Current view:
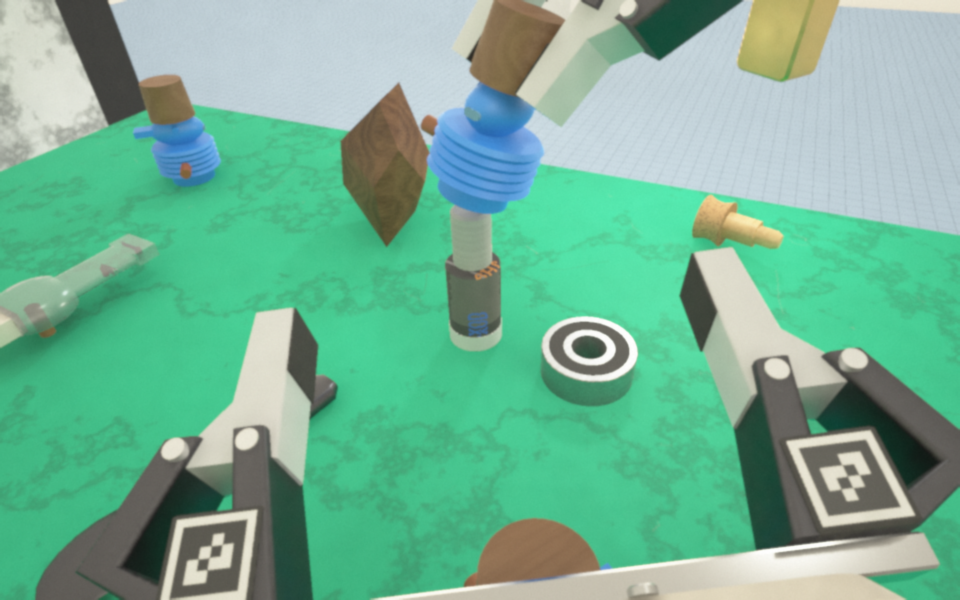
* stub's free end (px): [470, 208]
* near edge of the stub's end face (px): [470, 217]
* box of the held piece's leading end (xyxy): [437, 176, 506, 214]
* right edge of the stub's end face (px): [488, 207]
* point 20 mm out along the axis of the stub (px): [468, 160]
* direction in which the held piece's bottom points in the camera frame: [-0.29, 0.77, 0.57]
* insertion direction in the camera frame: [0.03, 0.79, 0.62]
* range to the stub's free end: 23.1 cm
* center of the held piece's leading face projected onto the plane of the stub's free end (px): [473, 215]

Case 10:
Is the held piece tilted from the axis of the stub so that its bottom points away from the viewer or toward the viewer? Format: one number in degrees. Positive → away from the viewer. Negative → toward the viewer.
-1

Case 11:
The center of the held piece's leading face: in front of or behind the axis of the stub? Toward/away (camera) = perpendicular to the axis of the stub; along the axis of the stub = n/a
in front

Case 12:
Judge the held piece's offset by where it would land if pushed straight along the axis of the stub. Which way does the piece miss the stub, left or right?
right
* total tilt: 18°
